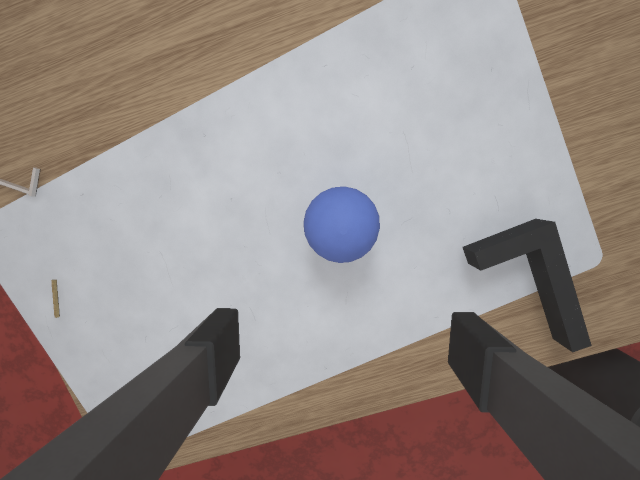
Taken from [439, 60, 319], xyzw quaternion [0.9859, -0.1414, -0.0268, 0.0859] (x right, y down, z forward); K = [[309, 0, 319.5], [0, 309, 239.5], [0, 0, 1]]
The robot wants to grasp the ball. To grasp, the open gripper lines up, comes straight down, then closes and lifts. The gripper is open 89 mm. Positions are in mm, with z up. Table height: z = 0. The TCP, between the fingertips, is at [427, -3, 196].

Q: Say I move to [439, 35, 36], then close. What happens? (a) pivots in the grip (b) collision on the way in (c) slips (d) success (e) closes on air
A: d

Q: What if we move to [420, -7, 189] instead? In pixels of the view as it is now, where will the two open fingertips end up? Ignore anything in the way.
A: [232, 338] and [429, 341]

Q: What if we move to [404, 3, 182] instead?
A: [199, 320] and [386, 324]

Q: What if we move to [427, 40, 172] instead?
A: [224, 231] and [410, 233]

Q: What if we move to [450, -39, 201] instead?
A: [315, 401] and [526, 406]
